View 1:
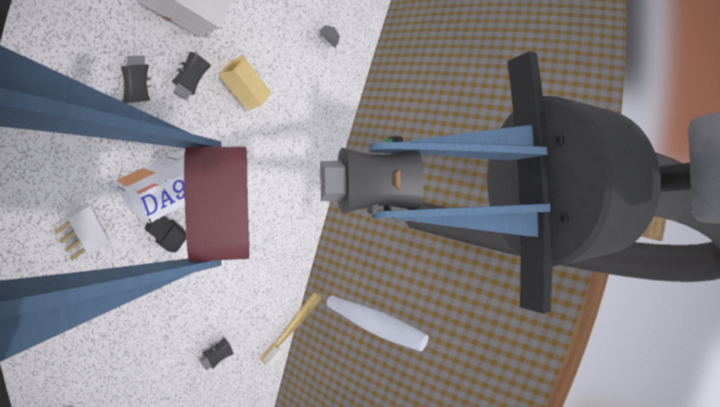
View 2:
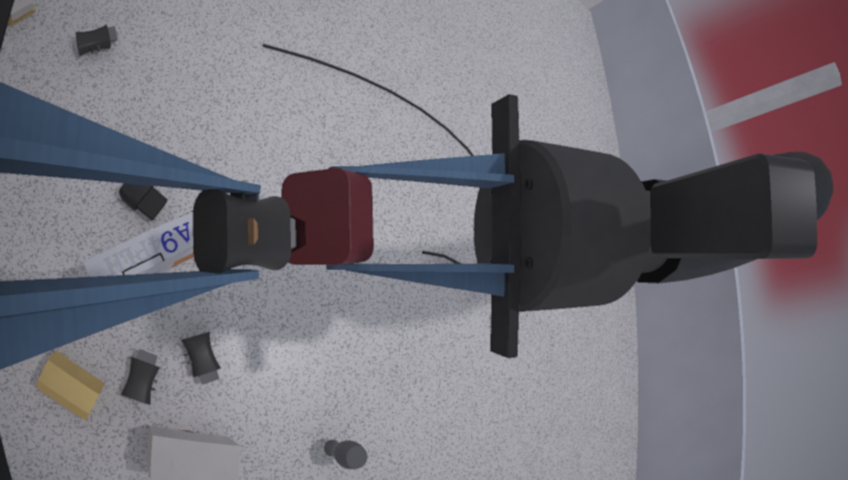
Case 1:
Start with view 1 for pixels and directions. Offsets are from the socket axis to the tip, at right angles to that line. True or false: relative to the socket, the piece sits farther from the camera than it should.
False
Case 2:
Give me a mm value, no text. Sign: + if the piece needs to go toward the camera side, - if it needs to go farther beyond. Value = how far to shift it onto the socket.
-14
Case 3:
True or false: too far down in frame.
False
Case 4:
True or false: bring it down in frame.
True
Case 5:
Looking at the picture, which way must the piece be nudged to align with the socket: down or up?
Down
